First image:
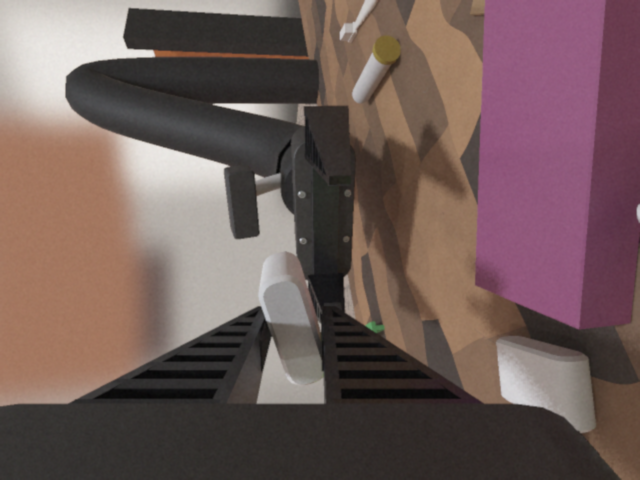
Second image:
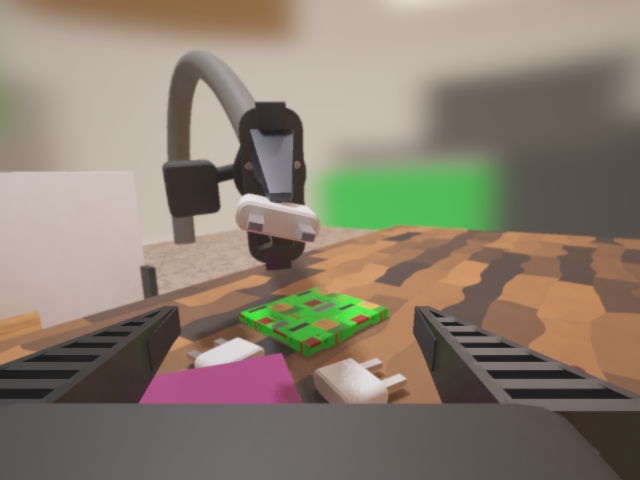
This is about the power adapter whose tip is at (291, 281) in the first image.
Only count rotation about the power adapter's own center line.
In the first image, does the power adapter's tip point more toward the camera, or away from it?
away
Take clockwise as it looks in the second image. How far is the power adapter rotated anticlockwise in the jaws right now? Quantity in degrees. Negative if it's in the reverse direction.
-15
